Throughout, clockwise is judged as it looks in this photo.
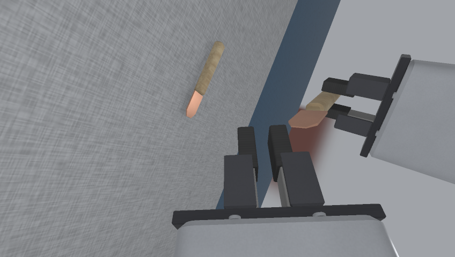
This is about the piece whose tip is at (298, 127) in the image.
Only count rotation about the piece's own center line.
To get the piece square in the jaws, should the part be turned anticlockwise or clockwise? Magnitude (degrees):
clockwise, 14°
